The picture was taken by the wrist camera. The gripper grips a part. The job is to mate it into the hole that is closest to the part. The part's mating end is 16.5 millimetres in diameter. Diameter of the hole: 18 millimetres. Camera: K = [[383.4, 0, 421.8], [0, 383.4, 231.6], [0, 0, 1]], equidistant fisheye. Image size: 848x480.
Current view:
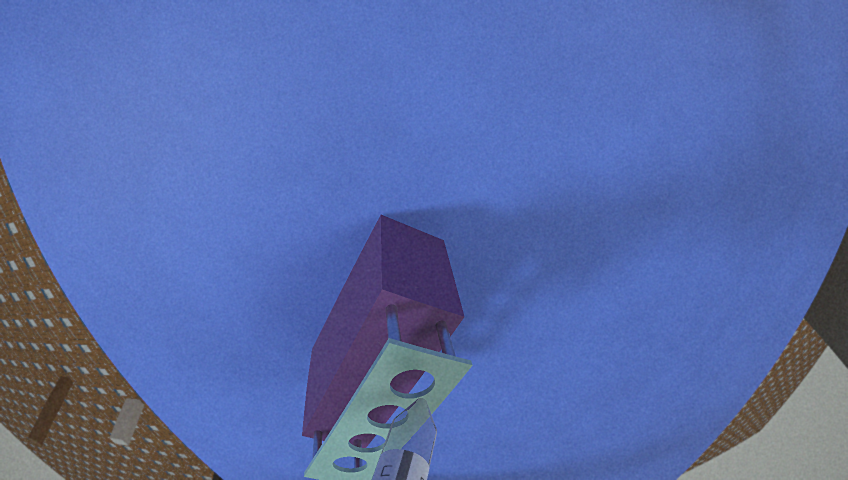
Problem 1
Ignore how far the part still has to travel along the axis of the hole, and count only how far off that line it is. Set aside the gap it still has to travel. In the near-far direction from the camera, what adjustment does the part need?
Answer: Move it nearer the camera.

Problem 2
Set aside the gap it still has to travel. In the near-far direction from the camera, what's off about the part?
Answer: It's too far from the camera.

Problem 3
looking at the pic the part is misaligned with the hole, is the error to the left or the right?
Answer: to the right

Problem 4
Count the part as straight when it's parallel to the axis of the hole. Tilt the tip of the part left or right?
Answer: Left

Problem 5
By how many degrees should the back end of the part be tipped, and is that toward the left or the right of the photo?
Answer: 17°, toward the right.

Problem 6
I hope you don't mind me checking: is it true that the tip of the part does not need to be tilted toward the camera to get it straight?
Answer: No
